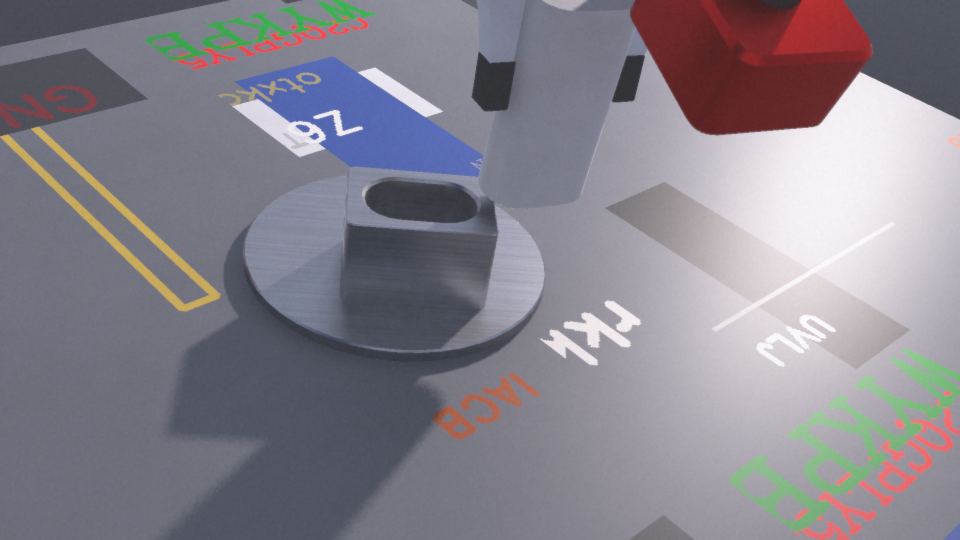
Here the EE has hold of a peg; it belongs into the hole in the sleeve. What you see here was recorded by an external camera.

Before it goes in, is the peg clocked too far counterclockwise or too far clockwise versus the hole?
counterclockwise

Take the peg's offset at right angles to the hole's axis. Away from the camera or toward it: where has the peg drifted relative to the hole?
Away from it

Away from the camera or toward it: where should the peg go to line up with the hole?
Toward it

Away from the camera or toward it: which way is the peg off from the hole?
away

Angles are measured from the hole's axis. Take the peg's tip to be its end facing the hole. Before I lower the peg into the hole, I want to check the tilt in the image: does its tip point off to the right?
No

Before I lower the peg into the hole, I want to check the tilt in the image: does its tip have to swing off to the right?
Yes

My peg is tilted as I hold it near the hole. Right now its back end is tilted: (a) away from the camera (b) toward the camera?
b

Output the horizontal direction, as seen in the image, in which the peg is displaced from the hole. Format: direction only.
right

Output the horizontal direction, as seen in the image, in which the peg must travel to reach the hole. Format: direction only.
left

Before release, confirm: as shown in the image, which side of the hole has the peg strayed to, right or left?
Right
